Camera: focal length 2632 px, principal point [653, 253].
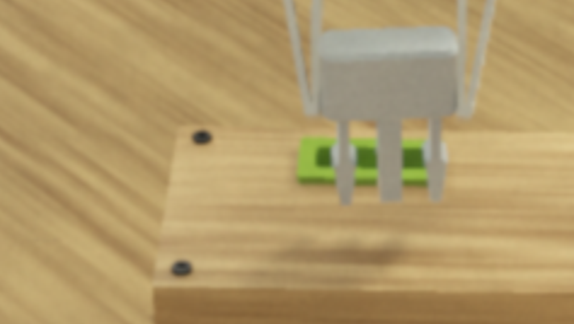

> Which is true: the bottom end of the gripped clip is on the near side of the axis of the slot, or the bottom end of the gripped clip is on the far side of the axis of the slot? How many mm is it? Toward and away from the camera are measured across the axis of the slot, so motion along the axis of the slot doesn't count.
Near side, 22 mm
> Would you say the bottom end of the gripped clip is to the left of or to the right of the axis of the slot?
Right
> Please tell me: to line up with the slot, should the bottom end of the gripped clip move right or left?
Left
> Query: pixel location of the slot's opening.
[371, 157]
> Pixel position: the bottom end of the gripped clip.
[390, 192]
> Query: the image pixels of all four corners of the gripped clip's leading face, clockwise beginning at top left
[338, 183], [439, 179], [442, 201], [340, 206]
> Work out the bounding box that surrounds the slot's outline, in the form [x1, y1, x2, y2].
[314, 145, 428, 169]
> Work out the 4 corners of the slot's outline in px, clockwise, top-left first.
[316, 145], [428, 148], [427, 169], [314, 167]
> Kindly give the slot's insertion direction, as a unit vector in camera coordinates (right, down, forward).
[-0.06, 0.81, 0.58]
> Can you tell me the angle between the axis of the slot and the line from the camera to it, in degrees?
56.4°
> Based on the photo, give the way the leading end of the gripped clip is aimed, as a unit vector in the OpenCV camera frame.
[-0.05, 0.78, 0.62]
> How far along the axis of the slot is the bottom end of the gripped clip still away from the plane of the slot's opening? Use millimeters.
6 mm
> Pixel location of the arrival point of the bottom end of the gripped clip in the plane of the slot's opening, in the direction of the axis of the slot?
[390, 216]
